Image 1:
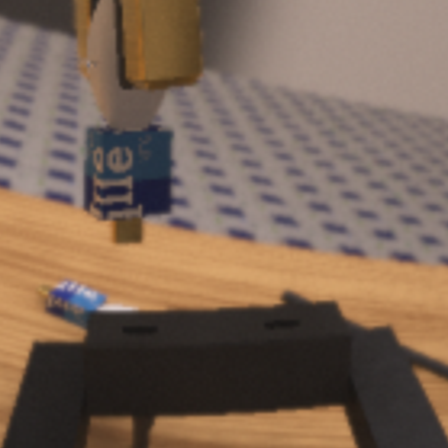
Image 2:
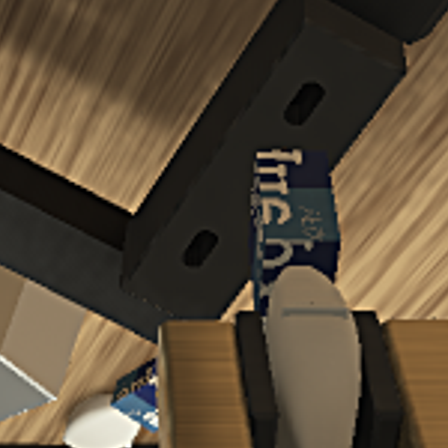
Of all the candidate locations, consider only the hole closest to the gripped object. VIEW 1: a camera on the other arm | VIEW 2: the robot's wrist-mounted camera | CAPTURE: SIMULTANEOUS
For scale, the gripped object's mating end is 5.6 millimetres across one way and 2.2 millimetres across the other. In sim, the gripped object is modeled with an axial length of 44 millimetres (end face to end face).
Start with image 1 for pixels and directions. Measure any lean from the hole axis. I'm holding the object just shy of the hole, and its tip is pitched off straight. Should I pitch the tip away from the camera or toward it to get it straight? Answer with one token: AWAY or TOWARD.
AWAY
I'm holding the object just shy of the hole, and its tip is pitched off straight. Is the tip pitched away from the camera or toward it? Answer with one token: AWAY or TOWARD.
TOWARD
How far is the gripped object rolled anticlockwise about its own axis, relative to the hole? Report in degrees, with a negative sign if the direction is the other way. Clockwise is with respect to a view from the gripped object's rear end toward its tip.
27.3
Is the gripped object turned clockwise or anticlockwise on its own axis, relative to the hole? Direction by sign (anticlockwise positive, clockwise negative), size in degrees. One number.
27.3
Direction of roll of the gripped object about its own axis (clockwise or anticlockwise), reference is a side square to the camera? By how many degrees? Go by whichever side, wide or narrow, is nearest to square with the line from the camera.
Can't tell exactly from this view: probably between 14.0° anticlockwise and 59.0° anticlockwise. I'd look again from closer, or from another side.
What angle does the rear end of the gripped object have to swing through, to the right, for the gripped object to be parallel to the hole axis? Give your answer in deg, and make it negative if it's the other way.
-2.8
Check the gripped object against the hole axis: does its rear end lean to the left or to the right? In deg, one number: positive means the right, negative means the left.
2.8
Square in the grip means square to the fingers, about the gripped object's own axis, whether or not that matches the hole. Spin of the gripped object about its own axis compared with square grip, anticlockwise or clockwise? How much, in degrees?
0.3° anticlockwise
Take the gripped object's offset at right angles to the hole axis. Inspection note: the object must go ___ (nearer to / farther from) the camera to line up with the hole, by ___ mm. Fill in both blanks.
Farther from, 4 mm
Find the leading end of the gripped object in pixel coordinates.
(127, 242)
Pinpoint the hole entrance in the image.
(139, 329)
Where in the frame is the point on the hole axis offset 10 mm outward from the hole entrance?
(137, 281)
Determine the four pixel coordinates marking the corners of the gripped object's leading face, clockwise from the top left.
(109, 241), (139, 238), (145, 242), (114, 245)
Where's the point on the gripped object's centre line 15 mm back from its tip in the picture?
(128, 156)
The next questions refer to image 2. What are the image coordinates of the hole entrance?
(303, 103)
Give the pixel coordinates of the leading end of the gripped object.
(282, 168)
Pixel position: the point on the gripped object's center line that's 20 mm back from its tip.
(297, 290)
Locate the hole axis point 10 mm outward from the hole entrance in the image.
(305, 146)
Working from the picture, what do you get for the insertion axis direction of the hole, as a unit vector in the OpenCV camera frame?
[0.10, -0.58, 0.81]
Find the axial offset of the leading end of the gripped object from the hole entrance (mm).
20
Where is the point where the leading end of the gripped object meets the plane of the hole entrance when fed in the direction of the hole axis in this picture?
(281, 81)
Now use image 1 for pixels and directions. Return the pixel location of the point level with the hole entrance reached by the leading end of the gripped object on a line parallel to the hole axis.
(131, 340)
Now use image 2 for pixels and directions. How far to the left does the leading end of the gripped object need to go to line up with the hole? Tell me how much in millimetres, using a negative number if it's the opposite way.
-3
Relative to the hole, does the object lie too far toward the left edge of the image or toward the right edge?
It lies too far toward the left edge.
